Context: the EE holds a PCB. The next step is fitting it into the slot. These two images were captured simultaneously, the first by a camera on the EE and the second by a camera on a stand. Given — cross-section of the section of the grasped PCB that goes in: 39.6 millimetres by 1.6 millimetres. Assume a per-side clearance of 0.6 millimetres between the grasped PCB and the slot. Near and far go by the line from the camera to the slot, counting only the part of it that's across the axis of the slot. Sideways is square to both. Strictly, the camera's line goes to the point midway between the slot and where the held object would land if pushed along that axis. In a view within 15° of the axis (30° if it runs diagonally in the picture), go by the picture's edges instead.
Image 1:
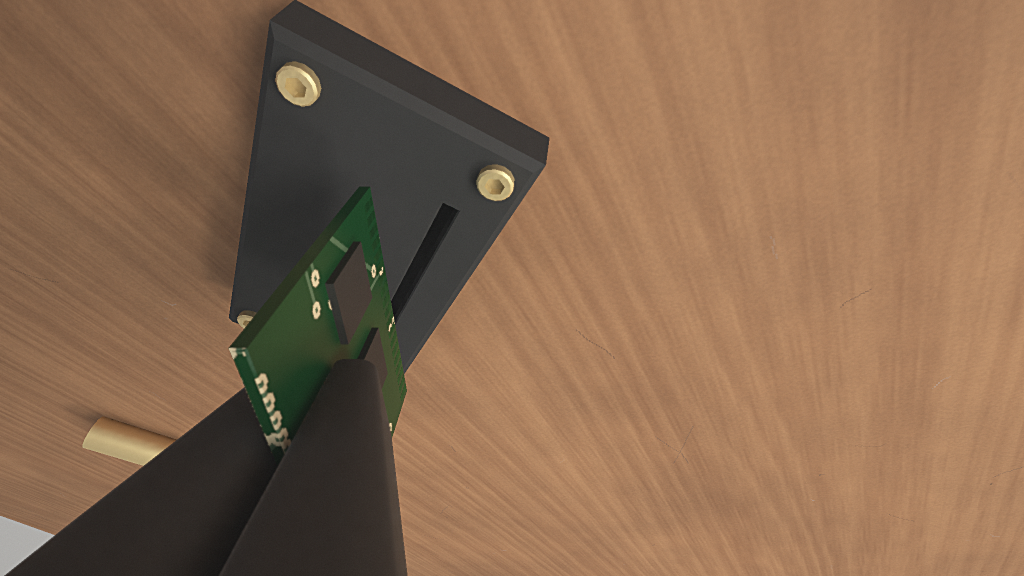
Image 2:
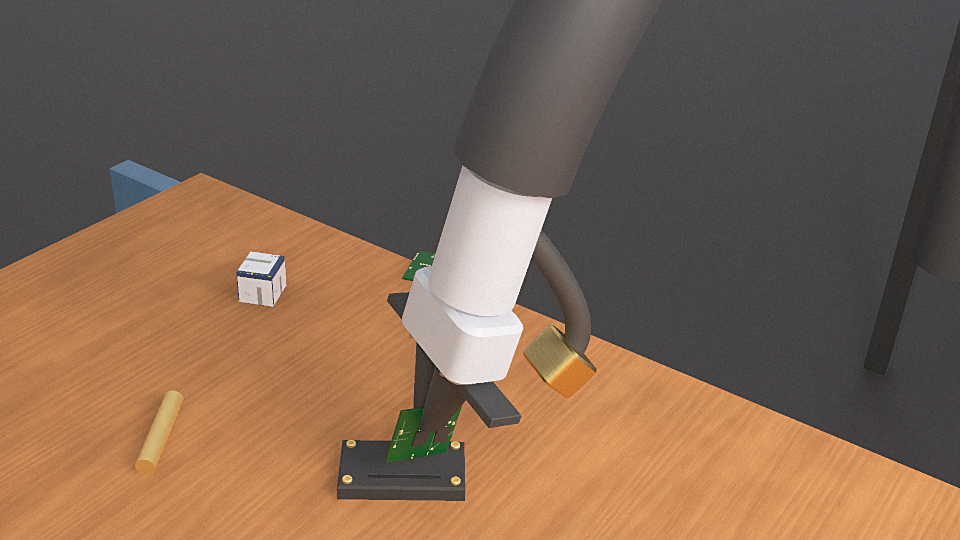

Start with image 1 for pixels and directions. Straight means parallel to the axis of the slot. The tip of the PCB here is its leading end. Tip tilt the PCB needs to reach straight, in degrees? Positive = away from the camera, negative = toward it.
-14°

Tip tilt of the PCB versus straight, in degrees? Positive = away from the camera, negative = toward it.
+14°

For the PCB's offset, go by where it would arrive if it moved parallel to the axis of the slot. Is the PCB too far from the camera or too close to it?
Too close to the camera, by 7 mm.

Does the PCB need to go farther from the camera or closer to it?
Farther from the camera, by 7 mm.

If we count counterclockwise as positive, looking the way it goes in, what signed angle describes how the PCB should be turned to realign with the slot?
-30°

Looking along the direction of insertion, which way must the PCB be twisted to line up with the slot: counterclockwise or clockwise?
clockwise

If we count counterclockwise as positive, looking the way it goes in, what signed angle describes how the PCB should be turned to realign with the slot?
-30°

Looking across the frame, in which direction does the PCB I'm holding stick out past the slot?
To the left.

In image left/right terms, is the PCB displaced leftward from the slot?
Yes
